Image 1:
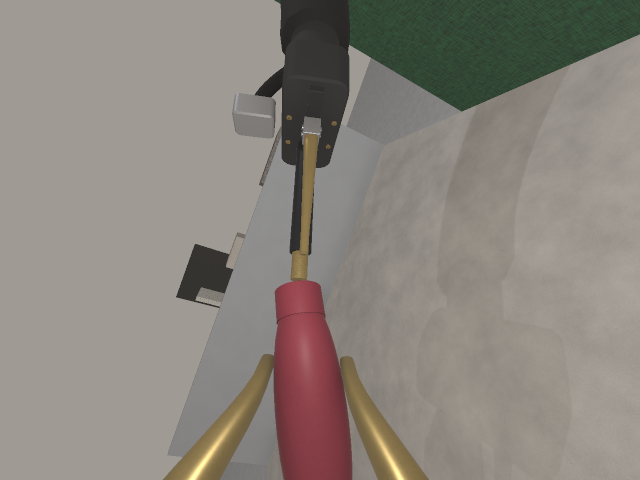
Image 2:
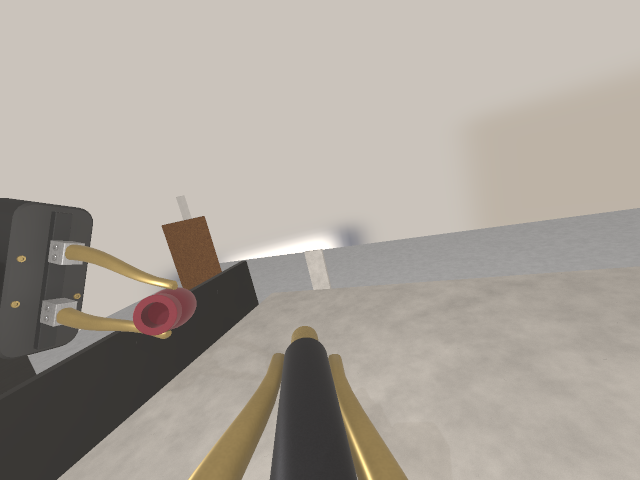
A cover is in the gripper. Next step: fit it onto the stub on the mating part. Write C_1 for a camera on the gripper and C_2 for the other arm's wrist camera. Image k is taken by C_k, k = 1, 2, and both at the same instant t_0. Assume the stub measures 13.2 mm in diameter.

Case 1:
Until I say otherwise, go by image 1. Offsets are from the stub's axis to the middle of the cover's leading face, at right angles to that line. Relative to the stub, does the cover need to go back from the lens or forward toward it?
Back from the lens, 83.8 mm.

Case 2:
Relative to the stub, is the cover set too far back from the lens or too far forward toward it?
Too far forward toward the lens, 83.8 mm.

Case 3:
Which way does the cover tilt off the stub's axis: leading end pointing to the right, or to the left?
left

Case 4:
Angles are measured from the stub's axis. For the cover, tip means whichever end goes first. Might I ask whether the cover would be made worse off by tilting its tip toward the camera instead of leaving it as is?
No

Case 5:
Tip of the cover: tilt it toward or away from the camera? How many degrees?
Toward, 11°
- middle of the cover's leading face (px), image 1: (298, 290)
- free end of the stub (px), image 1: (298, 280)
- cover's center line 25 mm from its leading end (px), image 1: (303, 343)
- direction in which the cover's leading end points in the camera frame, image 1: [-0.14, -0.84, 0.53]
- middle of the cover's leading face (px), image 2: (155, 314)
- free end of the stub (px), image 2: (304, 339)
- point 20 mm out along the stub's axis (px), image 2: (303, 326)
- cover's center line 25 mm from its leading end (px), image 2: (166, 310)
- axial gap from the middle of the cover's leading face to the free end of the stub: 25.8 mm
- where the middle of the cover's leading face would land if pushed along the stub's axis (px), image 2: (127, 330)
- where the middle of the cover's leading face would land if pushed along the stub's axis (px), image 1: (300, 240)
